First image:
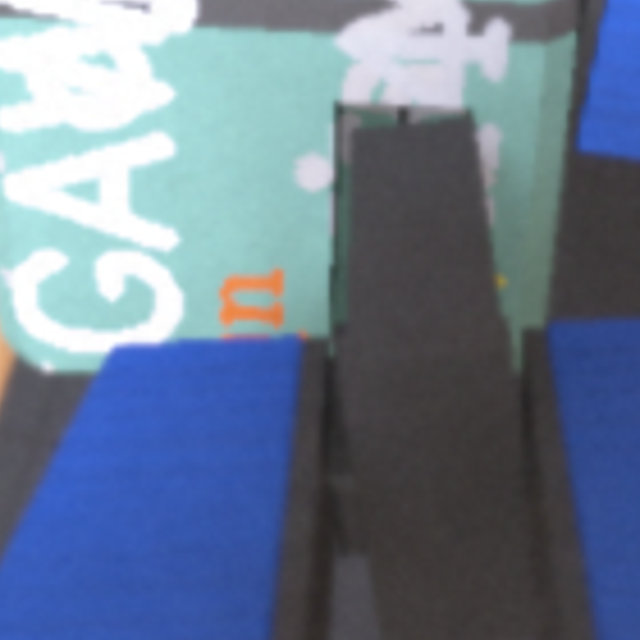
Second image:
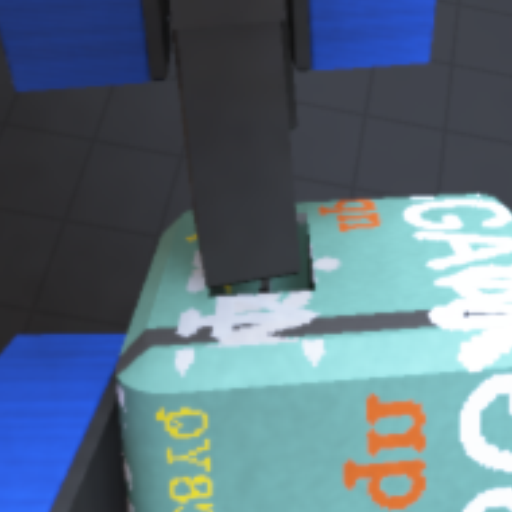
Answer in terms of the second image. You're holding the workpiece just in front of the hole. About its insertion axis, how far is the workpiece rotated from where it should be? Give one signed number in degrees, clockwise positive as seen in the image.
-8°

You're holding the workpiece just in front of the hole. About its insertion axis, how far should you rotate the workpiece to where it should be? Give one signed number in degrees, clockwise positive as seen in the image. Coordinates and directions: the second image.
+8°

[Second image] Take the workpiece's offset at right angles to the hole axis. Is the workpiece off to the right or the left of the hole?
It's off to the left.

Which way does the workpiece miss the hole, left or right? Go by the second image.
left

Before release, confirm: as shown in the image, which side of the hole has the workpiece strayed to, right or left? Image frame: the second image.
Left

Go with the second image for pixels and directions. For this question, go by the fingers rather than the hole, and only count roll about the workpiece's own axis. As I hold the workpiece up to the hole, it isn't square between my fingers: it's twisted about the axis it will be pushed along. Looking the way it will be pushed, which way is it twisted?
Counterclockwise

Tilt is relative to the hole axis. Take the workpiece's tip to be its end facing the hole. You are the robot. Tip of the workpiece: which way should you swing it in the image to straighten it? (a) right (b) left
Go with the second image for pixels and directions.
b

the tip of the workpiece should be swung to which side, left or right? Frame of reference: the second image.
left
